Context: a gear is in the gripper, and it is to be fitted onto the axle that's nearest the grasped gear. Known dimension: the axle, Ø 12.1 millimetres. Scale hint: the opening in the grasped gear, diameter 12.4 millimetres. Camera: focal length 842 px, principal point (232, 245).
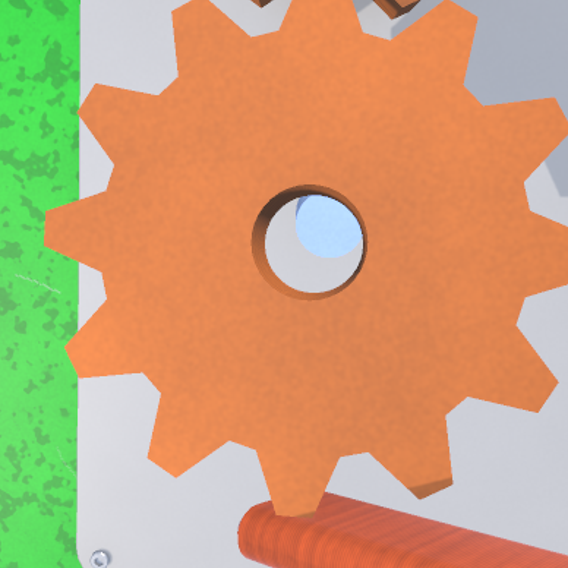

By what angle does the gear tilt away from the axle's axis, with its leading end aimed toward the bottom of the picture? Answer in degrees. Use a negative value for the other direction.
8

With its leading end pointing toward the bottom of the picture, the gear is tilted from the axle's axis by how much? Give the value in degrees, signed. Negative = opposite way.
8

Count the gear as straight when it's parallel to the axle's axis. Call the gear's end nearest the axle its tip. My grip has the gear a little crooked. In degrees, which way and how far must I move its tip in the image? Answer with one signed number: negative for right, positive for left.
3°

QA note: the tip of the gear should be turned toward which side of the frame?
Left

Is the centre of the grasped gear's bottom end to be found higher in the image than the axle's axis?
yes

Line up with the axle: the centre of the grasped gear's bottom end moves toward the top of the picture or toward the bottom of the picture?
down
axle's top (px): (329, 224)
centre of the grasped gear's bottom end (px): (313, 244)
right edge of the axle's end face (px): (364, 224)
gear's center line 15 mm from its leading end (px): (309, 242)
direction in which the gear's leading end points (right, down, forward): [0.12, 0.01, 0.99]
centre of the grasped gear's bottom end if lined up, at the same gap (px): (342, 261)
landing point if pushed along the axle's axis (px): (309, 211)
